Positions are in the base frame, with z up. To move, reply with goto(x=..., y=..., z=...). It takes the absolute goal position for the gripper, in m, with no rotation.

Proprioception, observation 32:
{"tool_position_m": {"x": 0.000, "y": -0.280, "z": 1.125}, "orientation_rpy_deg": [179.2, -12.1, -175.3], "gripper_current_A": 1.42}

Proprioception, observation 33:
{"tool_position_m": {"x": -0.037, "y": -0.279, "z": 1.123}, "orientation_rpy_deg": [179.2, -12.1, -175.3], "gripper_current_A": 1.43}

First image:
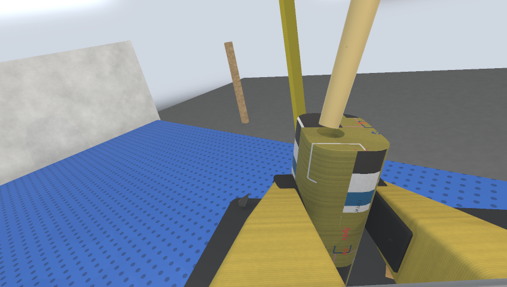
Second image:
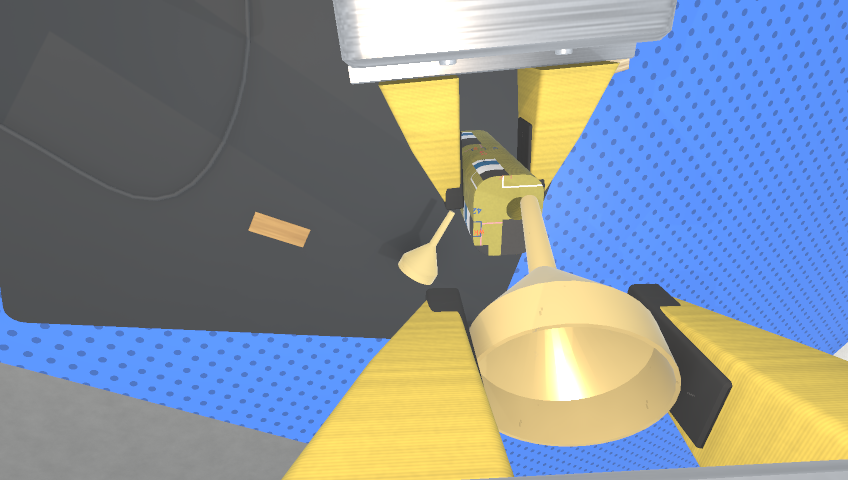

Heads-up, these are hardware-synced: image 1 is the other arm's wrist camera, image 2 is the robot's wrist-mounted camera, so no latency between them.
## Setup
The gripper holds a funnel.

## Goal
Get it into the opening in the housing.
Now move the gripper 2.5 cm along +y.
goto(x=-0.037, y=-0.254, z=1.123)
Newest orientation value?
[179.2, -12.1, -175.3]
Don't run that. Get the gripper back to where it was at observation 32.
goto(x=0.000, y=-0.280, z=1.125)
